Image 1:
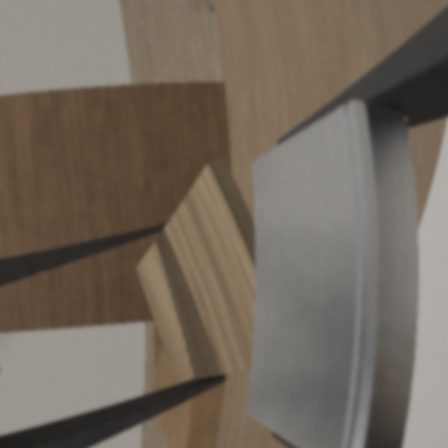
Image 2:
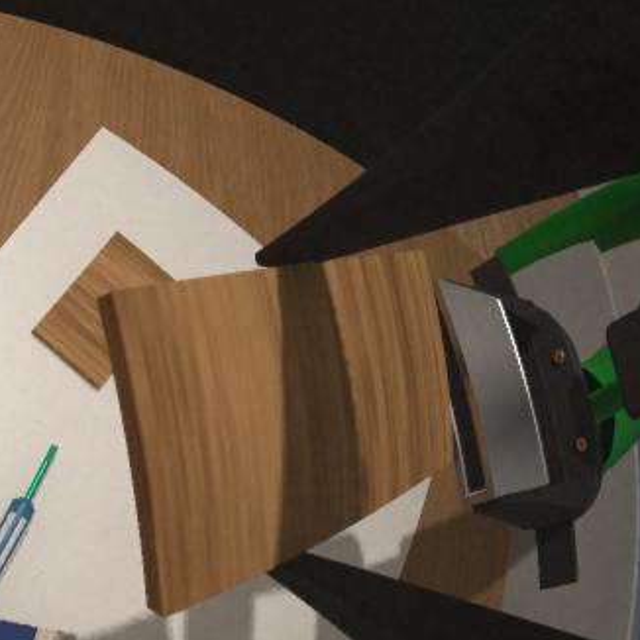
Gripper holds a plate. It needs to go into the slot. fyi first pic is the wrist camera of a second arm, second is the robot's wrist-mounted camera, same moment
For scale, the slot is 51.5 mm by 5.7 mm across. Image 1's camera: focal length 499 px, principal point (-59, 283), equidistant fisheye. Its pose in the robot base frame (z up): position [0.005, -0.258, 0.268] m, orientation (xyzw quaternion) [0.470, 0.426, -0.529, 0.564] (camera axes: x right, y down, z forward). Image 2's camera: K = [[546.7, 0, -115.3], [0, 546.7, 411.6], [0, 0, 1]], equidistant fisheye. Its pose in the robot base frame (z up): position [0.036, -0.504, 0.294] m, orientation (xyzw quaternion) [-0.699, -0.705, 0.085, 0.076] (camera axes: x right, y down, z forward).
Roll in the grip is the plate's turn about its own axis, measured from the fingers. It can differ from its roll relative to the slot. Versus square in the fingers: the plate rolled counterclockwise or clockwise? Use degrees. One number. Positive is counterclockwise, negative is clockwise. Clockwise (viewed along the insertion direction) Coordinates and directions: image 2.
0.5

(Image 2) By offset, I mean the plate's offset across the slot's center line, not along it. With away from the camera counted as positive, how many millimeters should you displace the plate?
-2 mm

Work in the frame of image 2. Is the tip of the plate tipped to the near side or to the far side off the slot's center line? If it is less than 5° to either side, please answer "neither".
Far side

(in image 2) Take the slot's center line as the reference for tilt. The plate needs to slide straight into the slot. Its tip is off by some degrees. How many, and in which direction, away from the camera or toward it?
6.5 degrees, away from the camera.

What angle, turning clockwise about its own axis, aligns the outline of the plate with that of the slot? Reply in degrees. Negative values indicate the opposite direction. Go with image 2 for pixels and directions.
-19.2

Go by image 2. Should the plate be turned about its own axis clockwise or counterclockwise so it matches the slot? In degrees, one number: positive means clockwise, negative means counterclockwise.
-19.2

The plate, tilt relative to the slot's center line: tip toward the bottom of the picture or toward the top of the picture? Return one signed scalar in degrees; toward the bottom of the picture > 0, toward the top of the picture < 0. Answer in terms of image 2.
-12.1

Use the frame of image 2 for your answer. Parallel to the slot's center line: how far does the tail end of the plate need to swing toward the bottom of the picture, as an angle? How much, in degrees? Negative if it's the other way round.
-12.1

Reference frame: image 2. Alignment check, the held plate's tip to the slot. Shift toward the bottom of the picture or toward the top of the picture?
Down

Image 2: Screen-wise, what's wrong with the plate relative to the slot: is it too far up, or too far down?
It's too far up on the screen.
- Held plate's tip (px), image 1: (258, 255)
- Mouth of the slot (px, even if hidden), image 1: (276, 288)
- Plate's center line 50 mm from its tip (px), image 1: (197, 299)
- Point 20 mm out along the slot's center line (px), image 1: (243, 287)
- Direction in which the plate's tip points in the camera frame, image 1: [-0.18, -0.24, -0.96]
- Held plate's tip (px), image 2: (436, 356)
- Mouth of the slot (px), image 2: (455, 389)
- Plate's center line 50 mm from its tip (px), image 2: (330, 397)
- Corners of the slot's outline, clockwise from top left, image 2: (419, 301), (432, 291), (484, 488), (467, 493)
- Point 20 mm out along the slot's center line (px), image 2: (416, 386)
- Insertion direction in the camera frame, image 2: [1.00, 0.01, -0.01]
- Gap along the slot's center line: 8 mm
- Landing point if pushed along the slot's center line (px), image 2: (450, 358)
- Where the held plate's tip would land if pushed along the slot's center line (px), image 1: (272, 253)

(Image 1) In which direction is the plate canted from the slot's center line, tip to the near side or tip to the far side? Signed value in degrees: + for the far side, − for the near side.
1.5

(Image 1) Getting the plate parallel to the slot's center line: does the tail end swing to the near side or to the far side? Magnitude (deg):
Far side, 1.5°
